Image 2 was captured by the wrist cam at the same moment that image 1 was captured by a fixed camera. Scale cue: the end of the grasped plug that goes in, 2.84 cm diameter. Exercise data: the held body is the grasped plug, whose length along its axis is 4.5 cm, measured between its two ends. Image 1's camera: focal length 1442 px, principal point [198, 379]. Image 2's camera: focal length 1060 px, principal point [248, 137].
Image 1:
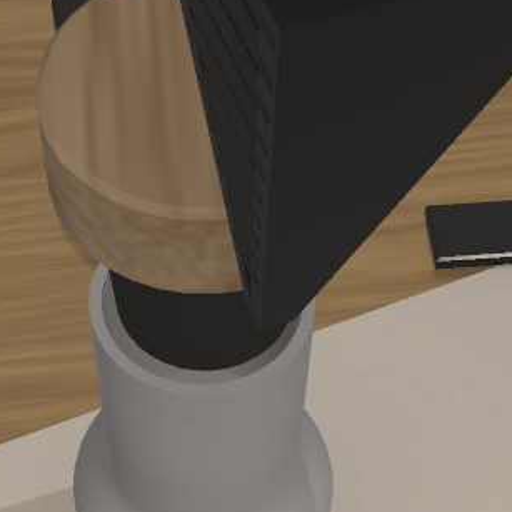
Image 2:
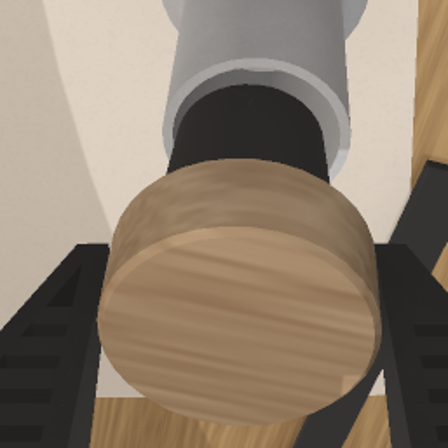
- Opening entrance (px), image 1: [202, 298]
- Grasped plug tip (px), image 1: [204, 294]
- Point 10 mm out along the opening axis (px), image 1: [202, 257]
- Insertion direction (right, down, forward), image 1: [0.01, 0.51, 0.86]
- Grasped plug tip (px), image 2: [250, 145]
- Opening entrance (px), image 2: [256, 137]
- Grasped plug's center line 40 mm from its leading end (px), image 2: [240, 314]
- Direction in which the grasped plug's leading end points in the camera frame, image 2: [0.04, -0.60, 0.80]
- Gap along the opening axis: 2.1 mm
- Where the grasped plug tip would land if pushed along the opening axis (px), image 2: [250, 138]
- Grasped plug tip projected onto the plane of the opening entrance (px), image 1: [204, 303]
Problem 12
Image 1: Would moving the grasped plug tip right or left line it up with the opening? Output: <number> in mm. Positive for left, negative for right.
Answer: +0.4
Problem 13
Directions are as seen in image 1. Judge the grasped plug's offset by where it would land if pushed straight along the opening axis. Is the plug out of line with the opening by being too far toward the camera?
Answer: Yes
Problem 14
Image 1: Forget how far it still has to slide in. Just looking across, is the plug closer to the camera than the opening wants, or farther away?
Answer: closer
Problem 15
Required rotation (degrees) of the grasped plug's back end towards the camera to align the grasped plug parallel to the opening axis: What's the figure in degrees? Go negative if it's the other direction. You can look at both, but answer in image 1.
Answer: 0
